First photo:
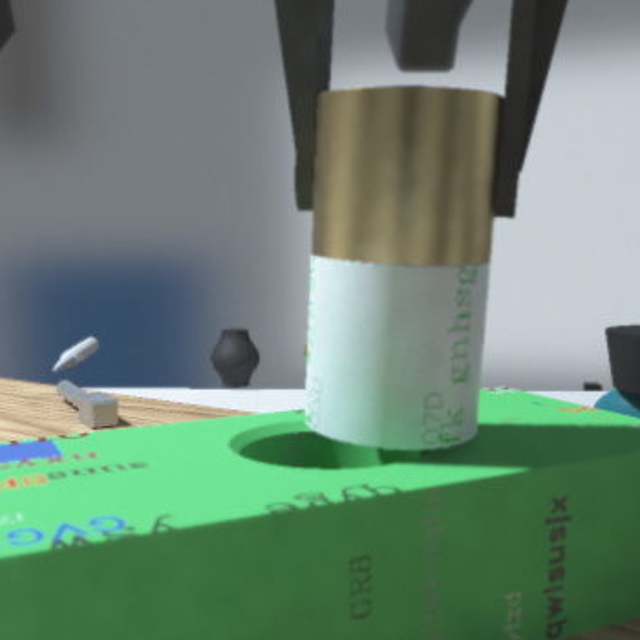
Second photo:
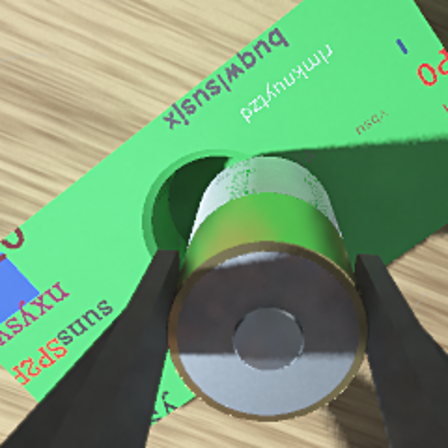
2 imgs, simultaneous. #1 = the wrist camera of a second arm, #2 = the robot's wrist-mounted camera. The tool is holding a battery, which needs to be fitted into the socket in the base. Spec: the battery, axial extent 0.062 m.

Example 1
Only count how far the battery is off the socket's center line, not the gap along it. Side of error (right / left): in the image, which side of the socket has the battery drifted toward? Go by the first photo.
Right
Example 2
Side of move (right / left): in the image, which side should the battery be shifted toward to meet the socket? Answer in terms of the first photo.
Left
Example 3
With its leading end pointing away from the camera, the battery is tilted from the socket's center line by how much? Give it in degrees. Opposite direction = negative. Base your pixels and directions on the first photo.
3
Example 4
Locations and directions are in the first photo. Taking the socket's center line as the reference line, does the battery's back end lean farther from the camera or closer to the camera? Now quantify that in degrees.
closer, 3°
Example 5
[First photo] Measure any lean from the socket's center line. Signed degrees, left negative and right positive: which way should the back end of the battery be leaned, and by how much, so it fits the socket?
-3°
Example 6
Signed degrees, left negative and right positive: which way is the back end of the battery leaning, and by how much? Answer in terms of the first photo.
+3°
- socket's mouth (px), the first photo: x=328, y=441
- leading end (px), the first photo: x=389, y=424
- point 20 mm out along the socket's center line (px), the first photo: x=328, y=339
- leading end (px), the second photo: x=265, y=222
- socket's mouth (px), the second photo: x=220, y=227
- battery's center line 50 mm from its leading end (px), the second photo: x=267, y=308
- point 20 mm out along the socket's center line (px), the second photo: x=210, y=251
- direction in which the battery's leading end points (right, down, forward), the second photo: [-0.05, -0.36, 0.93]
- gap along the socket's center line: 3.3 mm
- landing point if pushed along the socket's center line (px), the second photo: x=266, y=218
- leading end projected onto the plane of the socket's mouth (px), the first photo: x=389, y=441
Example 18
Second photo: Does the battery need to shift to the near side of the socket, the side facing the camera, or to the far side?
far
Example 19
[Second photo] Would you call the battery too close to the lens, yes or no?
Yes
